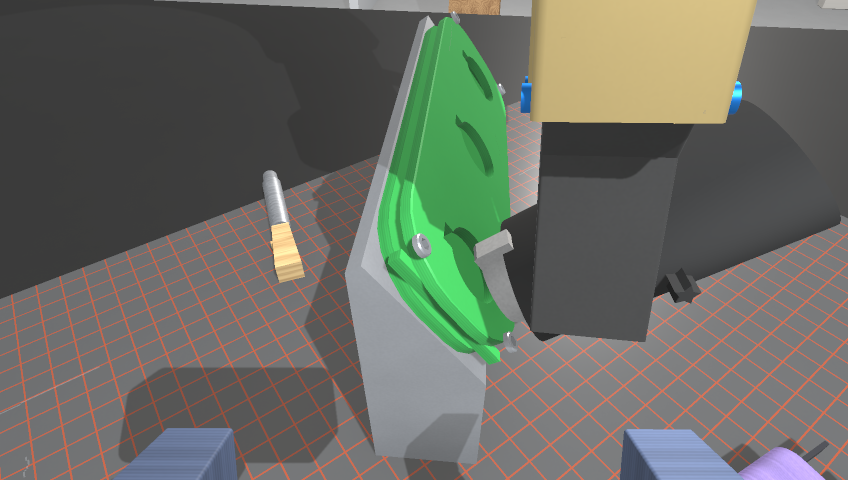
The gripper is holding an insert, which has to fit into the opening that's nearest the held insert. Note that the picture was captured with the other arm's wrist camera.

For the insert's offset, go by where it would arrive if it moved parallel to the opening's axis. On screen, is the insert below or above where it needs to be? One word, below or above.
below

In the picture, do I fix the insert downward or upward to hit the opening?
Fix it upward in the picture.

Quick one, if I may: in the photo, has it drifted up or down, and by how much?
Down, 8.1 mm

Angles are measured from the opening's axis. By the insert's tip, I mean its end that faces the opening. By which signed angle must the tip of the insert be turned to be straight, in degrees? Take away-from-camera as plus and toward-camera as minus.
+4°

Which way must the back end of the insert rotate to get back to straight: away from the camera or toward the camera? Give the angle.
Toward the camera, 4°

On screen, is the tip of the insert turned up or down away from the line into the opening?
down

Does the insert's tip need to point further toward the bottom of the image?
No
